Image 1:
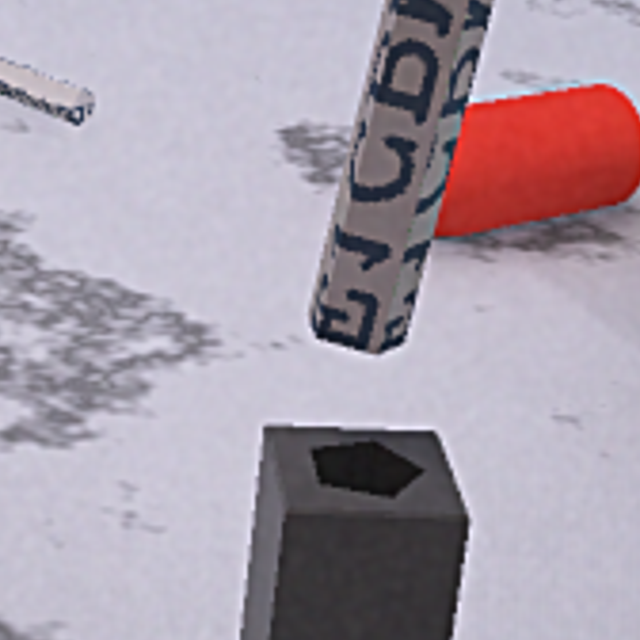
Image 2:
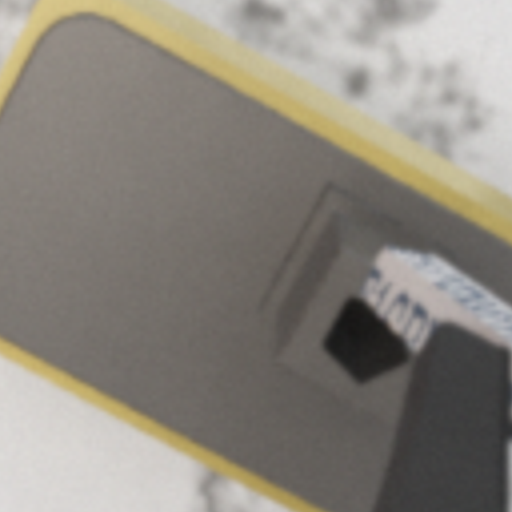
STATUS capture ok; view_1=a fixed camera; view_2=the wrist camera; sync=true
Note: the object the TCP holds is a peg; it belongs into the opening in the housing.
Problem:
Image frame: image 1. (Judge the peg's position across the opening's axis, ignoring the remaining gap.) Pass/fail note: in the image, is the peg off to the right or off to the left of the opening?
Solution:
Off to the left
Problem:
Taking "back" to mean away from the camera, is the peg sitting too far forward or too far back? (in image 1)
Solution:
too far back
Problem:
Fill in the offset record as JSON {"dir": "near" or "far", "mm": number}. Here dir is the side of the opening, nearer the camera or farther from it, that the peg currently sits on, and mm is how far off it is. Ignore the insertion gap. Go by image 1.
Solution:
{"dir": "far", "mm": 8.5}
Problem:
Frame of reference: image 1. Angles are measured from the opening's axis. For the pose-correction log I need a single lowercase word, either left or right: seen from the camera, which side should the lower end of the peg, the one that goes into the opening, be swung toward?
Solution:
right
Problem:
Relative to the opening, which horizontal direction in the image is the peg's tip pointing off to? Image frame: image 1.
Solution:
Left
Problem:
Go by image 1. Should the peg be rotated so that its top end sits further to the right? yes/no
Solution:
no
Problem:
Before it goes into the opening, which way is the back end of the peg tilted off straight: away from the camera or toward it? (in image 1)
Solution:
The back end is tilted 6° away from the camera.
